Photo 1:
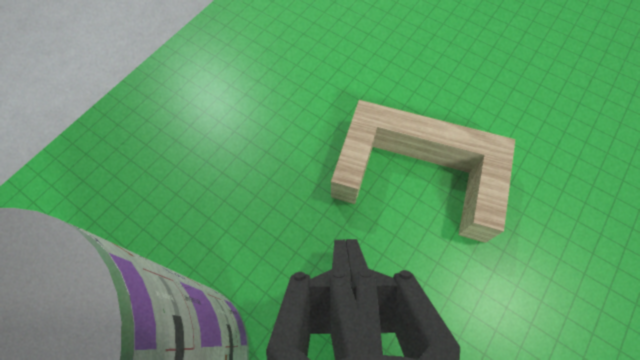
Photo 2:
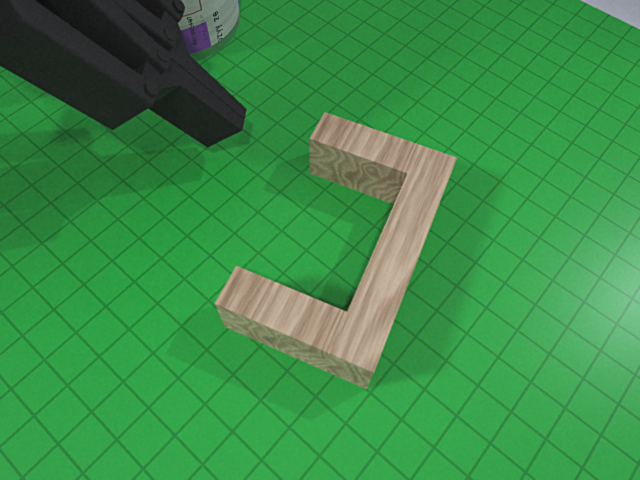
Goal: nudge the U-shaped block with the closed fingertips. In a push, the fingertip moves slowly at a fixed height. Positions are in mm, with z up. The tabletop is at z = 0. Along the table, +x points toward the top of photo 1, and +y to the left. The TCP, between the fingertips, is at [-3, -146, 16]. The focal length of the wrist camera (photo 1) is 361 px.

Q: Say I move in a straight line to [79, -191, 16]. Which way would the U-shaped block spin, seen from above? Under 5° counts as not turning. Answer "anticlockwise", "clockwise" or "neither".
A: clockwise

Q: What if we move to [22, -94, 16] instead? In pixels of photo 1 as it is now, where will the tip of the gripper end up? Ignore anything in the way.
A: [246, 212]
